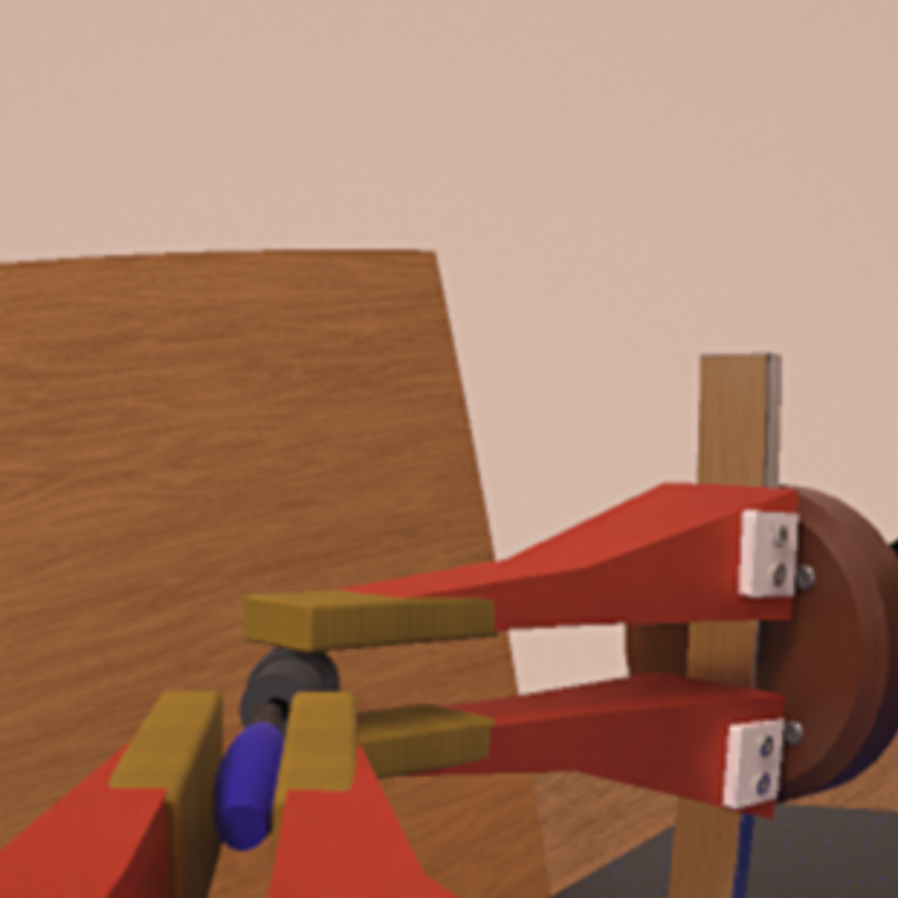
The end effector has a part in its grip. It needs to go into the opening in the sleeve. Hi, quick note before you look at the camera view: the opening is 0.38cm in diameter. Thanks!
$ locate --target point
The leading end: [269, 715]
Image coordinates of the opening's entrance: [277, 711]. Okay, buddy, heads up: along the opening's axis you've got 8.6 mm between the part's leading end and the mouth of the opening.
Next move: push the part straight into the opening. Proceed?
No. Swing the part's back end 5° left and 3° up in the image, pivoting on its leading end. Move the part 1.0 mm down in the image. Then guide it straight in.

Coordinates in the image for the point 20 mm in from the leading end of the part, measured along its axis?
[259, 756]

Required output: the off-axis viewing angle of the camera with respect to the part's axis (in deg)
15°

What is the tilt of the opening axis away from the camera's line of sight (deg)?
13°

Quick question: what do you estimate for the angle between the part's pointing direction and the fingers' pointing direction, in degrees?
0°

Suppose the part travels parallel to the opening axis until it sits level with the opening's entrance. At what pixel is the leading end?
[278, 704]

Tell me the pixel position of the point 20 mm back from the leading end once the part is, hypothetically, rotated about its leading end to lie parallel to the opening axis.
[245, 746]
